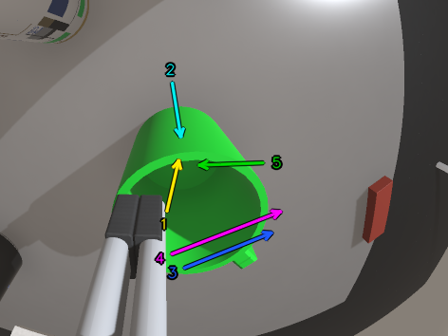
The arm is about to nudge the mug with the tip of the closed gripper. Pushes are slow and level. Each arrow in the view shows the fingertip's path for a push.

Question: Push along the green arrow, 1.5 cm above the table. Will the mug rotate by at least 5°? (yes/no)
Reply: no
